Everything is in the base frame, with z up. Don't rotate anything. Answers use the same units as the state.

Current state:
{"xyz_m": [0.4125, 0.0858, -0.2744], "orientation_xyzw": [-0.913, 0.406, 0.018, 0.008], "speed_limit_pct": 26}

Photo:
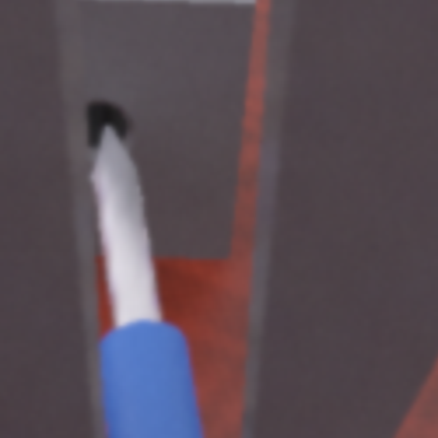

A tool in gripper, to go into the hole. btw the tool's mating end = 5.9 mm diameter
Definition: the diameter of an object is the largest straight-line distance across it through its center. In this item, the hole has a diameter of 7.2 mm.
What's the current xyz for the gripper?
[0.4125, 0.0858, -0.2744]
